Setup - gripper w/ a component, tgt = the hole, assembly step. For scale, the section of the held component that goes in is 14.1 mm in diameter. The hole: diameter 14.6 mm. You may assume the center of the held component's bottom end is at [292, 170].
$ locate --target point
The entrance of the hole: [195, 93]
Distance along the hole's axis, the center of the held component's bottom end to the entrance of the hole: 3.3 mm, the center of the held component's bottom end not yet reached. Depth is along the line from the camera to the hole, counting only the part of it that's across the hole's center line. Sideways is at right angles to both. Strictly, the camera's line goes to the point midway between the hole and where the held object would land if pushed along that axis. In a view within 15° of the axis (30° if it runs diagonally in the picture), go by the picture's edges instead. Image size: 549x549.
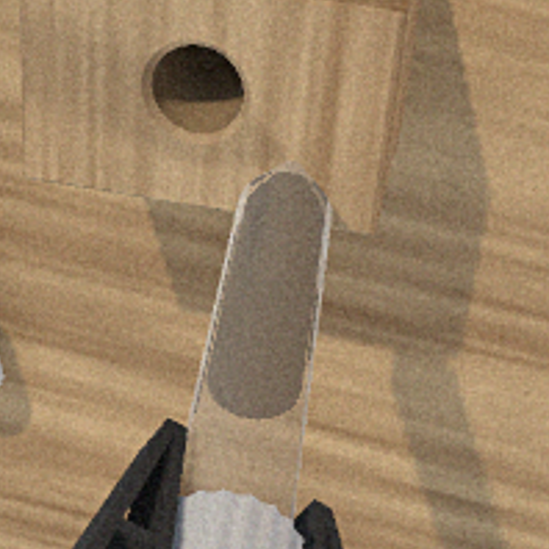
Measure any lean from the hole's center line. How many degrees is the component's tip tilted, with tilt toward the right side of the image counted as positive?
-5°
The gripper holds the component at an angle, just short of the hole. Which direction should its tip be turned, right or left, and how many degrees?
Right, 5 degrees
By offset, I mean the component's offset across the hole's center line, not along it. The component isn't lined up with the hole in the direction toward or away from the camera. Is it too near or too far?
Too far
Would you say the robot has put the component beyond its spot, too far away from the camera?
Yes
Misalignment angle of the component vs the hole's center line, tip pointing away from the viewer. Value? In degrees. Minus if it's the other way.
-1
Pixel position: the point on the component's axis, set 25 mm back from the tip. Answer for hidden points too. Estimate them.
[276, 258]
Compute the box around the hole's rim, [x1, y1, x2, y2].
[149, 47, 242, 136]
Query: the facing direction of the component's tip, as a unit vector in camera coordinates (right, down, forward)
[0.06, -0.62, 0.78]
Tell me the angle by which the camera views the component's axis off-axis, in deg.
30
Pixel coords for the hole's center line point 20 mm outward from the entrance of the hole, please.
[164, 149]
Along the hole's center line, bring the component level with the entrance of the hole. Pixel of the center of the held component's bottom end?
[295, 160]
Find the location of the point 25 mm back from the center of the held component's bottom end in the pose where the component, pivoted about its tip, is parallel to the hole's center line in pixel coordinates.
[262, 249]
